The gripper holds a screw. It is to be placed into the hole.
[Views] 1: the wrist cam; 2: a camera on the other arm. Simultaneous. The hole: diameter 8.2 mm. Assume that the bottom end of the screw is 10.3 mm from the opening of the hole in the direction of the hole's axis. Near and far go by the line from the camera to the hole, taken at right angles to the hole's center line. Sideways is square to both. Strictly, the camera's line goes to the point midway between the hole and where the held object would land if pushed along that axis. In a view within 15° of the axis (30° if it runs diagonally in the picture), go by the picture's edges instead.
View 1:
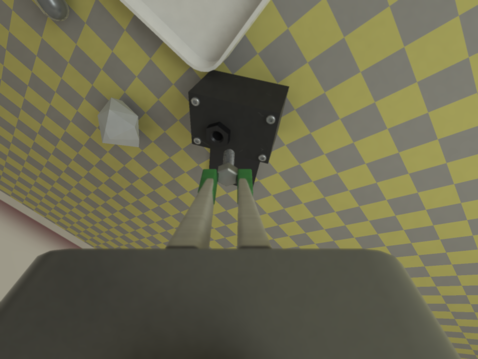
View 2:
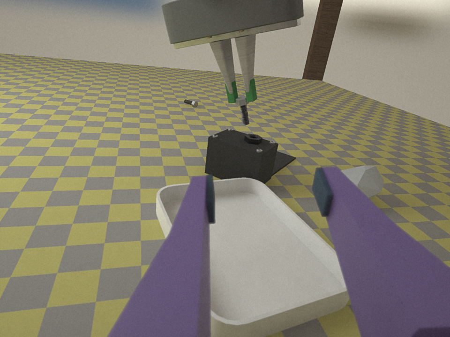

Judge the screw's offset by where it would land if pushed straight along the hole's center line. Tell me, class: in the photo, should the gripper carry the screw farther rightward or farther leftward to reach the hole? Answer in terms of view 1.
It should carry it farther leftward.
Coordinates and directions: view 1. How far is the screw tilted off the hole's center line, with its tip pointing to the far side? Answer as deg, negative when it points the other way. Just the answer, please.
14.1
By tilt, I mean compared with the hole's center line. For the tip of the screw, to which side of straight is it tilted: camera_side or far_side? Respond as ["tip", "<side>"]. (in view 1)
["tip", "far_side"]
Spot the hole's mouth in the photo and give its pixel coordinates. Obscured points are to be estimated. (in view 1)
[216, 137]
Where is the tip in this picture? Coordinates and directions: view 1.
[229, 153]
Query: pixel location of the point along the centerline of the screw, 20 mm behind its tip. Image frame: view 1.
[227, 169]
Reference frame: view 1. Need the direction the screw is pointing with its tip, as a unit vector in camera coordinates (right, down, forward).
[0.00, -0.61, 0.79]
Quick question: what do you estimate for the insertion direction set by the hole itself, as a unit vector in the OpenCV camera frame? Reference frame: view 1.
[0.27, -0.68, 0.68]
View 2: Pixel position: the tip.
[246, 124]
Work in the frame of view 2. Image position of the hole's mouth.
[253, 136]
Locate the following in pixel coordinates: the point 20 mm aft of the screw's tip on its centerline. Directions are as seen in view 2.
[243, 106]
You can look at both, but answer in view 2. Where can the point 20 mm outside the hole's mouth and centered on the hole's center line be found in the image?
[256, 119]
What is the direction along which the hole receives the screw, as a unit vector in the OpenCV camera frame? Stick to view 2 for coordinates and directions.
[-0.12, 0.89, 0.44]
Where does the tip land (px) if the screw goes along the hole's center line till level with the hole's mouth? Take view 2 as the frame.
[244, 132]
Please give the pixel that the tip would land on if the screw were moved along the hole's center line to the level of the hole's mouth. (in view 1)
[233, 145]
